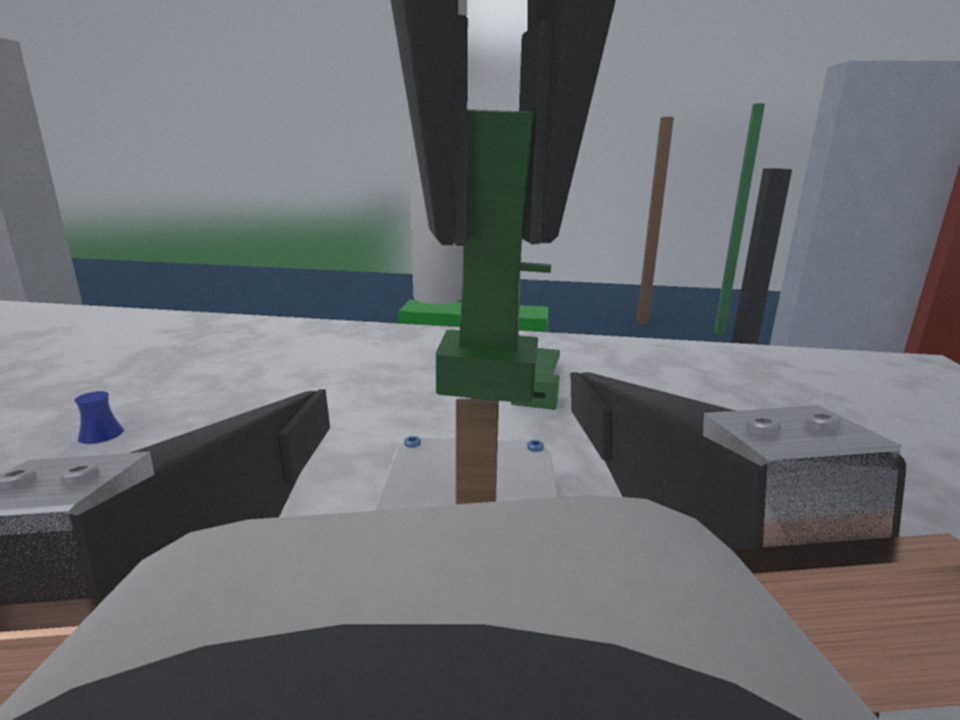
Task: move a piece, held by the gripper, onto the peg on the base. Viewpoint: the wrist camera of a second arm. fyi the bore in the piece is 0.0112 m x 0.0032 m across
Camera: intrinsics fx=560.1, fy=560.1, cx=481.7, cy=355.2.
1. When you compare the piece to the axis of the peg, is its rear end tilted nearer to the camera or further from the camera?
nearer
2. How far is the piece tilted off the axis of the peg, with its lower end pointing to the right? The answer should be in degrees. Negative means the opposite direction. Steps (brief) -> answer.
Lower end at (486, 384)
50 mm back along its center line: (496, 159)
If it were straight, that would be at (491, 157)
The difference has a component of 4.5 px to the right
At about 5.07 px/mm, that's 4.5 / 5.07 = 0.9 mm
Its rear end leans asin(0.9 / 50) = 1° that way, so its lower end points to the left
=> -1
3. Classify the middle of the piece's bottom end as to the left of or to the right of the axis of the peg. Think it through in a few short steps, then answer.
Lower end at (486, 384), peg at (477, 400)
Gap along the axis ≈ 4.8 mm
Pushed straight on, it lands at (486, 403)
Its miss has a component of 9.2 px to the right
Scale that way ≈ 4.22 px/mm
Offset = 9.2 / 4.22 = 2.2 mm
=> right
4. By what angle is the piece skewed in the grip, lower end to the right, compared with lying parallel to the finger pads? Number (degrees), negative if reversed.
0
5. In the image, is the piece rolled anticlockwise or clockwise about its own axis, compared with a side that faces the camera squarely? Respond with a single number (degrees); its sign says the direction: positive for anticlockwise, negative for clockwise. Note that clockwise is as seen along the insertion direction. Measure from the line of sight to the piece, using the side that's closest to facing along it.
-6
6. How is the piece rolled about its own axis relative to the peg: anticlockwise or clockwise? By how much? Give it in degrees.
clockwise, 5 degrees
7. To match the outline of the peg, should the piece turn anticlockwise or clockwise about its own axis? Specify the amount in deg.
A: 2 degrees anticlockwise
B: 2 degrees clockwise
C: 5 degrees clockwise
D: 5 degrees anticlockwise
D
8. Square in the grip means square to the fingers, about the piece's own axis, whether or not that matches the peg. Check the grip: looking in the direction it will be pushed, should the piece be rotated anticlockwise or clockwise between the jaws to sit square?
It should be rotated anticlockwise between the jaws.
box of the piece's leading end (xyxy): [434, 367, 535, 404]
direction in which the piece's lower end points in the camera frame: [-0.03, 0.89, 0.45]
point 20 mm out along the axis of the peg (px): (478, 320)
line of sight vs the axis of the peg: 65 degrees
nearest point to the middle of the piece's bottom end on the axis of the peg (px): (477, 382)
